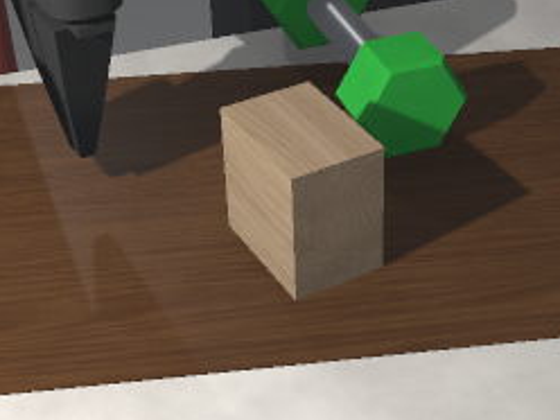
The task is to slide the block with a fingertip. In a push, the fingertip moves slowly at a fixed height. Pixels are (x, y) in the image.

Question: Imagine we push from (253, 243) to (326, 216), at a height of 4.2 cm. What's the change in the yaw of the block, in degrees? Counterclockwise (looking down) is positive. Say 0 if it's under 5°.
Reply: 28
